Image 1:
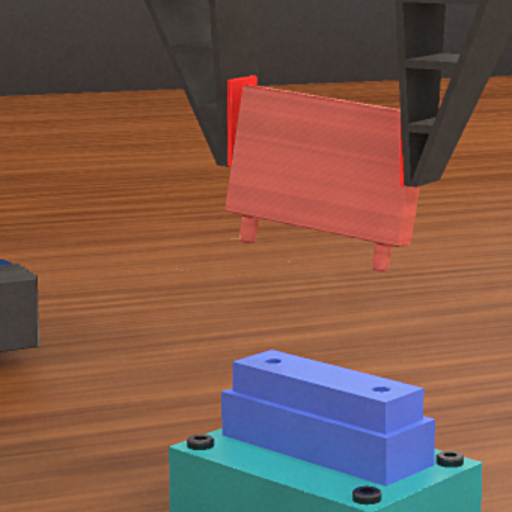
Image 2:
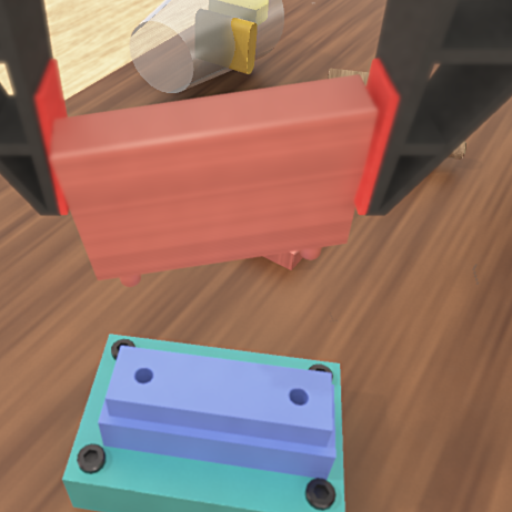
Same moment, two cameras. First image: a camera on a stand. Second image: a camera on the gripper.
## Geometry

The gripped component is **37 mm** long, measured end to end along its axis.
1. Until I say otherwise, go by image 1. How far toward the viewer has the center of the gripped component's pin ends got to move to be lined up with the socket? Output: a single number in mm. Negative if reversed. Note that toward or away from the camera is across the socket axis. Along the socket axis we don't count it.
-6.6

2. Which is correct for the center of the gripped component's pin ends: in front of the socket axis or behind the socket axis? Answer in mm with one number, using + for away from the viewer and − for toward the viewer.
-6.6

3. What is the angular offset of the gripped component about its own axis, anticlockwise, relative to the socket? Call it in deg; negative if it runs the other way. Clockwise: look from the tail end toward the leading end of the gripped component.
+16

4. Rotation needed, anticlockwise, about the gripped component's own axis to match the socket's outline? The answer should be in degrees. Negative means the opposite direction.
-16

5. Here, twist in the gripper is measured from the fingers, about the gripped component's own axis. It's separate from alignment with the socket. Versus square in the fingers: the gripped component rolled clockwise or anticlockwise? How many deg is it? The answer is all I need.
anticlockwise, 7°

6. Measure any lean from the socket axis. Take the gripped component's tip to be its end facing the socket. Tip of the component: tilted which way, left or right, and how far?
8° to the left

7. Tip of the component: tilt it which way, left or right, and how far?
8° to the right

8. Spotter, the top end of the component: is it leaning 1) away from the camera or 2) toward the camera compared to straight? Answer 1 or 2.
1

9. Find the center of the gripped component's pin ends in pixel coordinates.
(312, 256)

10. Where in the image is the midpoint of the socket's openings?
(325, 374)

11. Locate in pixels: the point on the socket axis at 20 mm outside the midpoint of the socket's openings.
(325, 293)

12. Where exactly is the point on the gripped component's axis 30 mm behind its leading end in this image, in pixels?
(331, 129)

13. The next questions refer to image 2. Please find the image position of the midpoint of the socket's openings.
(220, 385)

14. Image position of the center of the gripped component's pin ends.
(220, 266)

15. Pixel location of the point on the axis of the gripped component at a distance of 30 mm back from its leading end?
(212, 150)

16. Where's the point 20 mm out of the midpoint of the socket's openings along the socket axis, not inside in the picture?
(223, 330)

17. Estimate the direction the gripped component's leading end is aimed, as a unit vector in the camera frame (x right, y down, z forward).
[0.08, 0.59, 0.81]

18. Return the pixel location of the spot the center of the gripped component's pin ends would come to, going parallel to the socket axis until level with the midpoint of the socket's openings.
(215, 357)

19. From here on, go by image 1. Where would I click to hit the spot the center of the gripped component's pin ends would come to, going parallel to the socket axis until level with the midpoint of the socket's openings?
(311, 382)

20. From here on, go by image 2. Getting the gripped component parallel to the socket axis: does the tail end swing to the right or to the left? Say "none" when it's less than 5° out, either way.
none

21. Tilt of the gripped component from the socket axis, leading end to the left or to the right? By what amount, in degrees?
right, 4°

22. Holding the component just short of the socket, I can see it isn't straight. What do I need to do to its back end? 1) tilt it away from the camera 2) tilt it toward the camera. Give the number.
1
